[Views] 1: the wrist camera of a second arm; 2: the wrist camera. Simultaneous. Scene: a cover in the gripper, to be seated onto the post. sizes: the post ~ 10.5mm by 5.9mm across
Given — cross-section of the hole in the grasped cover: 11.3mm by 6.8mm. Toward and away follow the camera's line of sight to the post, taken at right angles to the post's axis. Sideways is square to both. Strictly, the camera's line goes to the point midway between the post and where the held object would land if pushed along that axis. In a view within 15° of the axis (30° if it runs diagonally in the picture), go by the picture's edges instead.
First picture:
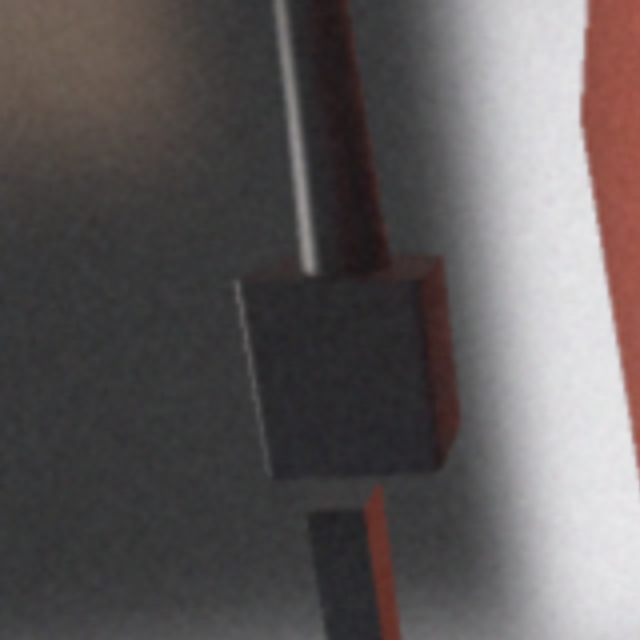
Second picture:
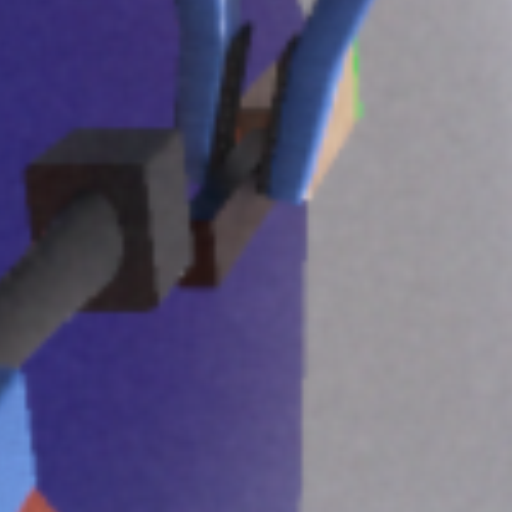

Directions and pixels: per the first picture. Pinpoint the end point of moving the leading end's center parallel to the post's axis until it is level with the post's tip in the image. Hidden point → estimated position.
(383, 526)
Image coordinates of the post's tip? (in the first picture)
(344, 495)
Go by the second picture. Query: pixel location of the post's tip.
(195, 255)
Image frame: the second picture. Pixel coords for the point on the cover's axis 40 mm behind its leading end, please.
(33, 299)
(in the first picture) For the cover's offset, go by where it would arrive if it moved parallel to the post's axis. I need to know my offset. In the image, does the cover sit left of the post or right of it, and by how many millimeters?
Right of it, 3 mm
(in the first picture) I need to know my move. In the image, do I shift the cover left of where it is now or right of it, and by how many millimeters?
Left of it, 3 mm
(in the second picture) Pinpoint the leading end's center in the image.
(132, 196)
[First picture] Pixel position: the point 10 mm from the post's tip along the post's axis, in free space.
(331, 408)
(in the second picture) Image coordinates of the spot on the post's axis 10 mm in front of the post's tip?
(177, 278)
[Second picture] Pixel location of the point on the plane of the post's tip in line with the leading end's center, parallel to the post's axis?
(148, 179)
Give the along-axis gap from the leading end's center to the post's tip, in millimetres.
8 mm
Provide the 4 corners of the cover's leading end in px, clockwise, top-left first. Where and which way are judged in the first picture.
(311, 428), (462, 423), (442, 473), (265, 481)
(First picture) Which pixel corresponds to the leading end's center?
(373, 449)
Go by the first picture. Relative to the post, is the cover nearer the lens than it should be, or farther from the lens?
Nearer
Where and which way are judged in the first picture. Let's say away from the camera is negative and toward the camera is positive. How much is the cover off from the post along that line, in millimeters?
+13 mm
